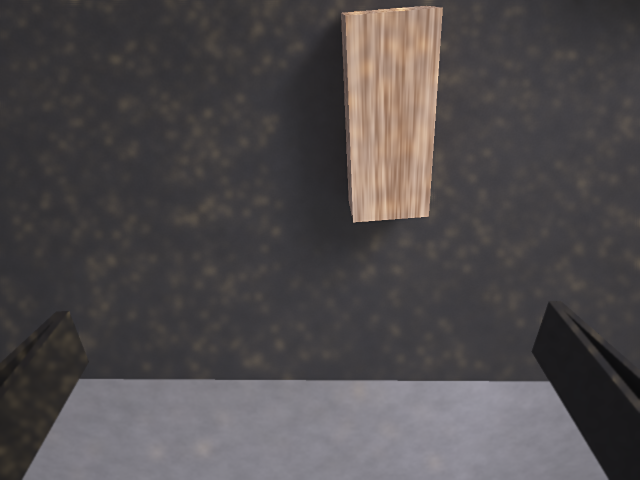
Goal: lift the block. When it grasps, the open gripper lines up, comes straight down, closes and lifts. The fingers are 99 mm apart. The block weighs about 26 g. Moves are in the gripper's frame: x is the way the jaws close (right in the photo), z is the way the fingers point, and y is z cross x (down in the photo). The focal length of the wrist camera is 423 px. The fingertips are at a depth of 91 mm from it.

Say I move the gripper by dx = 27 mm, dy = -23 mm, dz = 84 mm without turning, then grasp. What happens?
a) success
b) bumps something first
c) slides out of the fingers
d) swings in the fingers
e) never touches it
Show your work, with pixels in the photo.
Open fingertips: (245, 121) and (518, 118)
Their height above the table: 14 mm
Way in: clear.
The fingers overlap it by 6 mm from their tips.
Width at the pads: 30 mm
Once gripped, the pads press on it head-on.
Weight: about 26 g
Center of mass: (387, 120), 1 mm horizontally from the middle of where it's gripped
The pads can hold that.
Answer: a

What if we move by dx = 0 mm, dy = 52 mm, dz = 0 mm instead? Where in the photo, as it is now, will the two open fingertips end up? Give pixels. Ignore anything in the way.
(134, 477) and (491, 467)

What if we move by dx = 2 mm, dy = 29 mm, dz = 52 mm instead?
(177, 294) and (455, 288)

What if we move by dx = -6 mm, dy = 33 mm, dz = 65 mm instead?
(166, 283) and (422, 278)

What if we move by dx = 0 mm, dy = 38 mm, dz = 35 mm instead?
(162, 347) and (460, 340)

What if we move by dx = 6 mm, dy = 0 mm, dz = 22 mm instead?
(144, 276) and (524, 269)

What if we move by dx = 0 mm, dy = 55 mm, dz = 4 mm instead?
(141, 468) and (484, 459)
